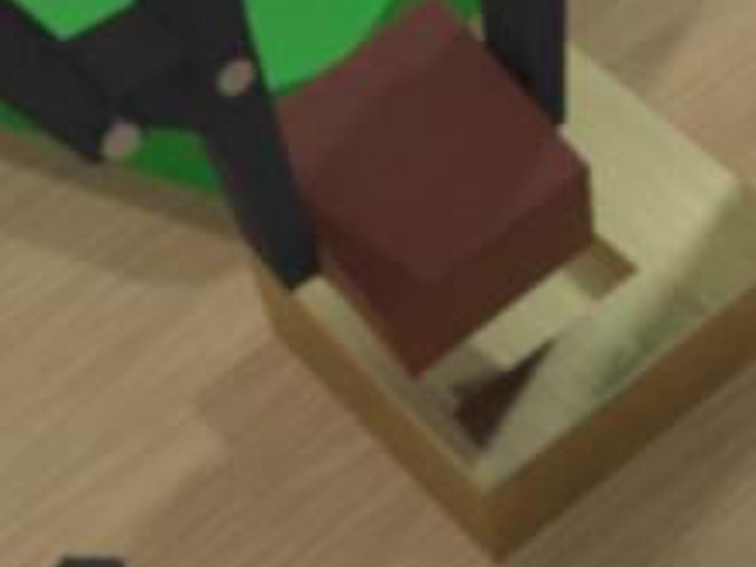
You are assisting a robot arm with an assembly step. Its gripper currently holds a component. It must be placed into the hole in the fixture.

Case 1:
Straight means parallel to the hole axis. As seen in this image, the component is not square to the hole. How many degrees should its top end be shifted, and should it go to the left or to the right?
3.1 degrees, to the right
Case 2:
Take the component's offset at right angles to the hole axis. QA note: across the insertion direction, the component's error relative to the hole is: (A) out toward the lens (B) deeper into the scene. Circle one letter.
A
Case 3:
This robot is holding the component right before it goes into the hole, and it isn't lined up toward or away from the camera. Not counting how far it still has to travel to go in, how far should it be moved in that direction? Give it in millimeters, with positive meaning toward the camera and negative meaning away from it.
-2.7 mm
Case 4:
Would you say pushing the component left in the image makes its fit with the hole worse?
Yes
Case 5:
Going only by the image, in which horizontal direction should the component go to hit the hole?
Rightward
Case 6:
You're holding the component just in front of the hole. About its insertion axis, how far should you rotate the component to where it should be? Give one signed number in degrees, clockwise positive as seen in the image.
-3.7°
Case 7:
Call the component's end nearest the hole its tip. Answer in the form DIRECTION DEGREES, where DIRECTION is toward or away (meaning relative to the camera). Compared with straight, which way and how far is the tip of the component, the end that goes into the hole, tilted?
away 14.6
